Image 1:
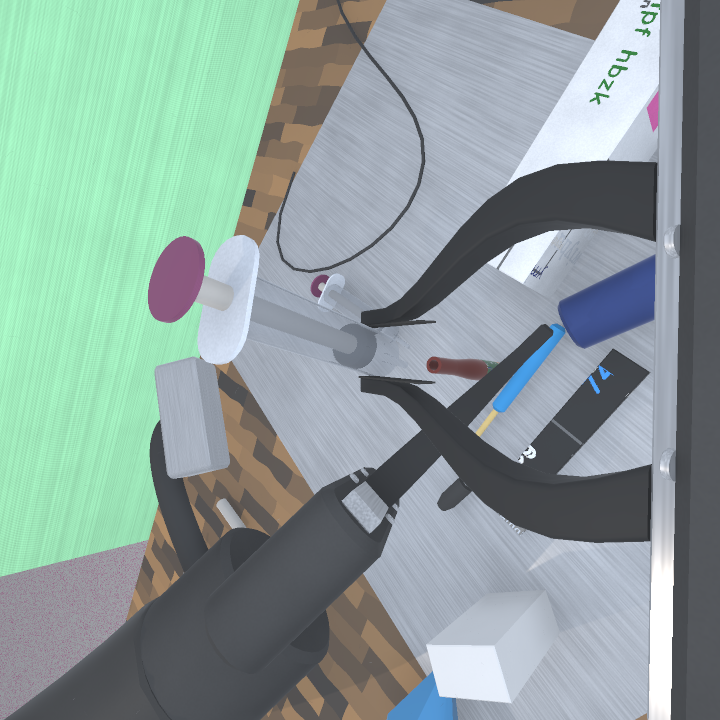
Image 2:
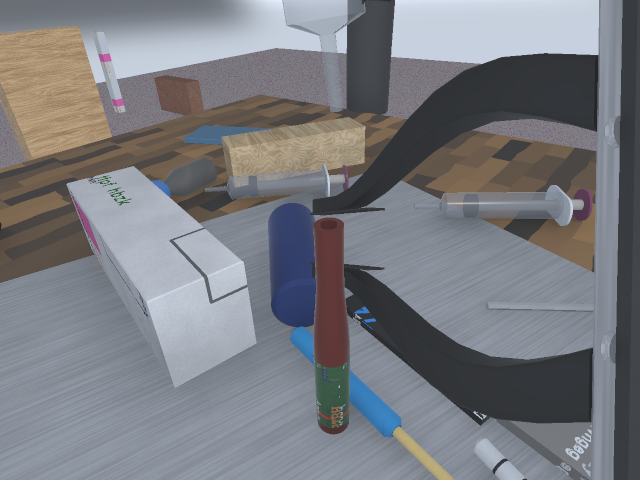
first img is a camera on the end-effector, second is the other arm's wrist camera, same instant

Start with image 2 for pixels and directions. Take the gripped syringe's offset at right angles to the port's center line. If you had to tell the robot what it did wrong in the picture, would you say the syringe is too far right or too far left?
I'd say it's too far right.

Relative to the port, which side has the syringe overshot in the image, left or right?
Right

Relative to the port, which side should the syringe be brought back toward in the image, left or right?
Left

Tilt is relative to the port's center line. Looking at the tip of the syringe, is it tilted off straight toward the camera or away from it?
Toward

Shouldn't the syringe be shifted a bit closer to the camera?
Yes

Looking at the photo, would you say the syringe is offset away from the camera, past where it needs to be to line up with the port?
Yes

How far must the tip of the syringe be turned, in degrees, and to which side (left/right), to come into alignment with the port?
6 degrees, left

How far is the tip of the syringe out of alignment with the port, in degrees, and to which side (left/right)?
6 degrees, right
